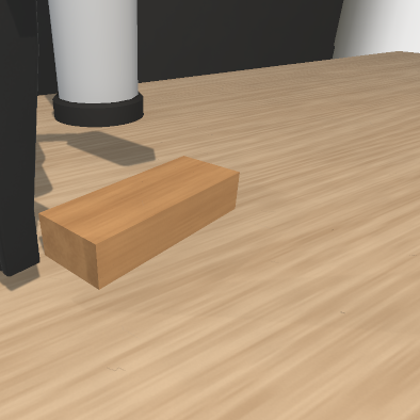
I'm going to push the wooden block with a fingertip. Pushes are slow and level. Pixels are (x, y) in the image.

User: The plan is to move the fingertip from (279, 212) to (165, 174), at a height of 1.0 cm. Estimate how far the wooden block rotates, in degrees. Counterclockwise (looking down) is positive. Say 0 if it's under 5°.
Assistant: 42
